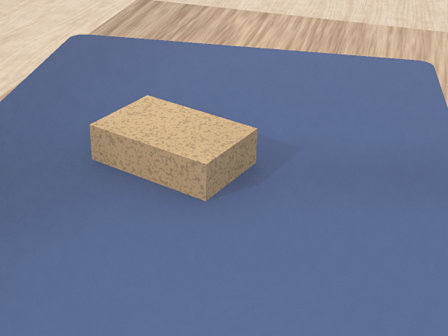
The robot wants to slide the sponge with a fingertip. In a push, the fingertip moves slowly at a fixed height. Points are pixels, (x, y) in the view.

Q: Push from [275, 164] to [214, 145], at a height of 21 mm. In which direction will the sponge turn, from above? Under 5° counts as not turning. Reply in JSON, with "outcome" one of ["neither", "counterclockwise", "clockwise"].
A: {"outcome": "neither"}

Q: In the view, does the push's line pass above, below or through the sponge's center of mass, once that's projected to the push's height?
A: Through it

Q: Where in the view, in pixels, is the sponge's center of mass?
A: [174, 143]
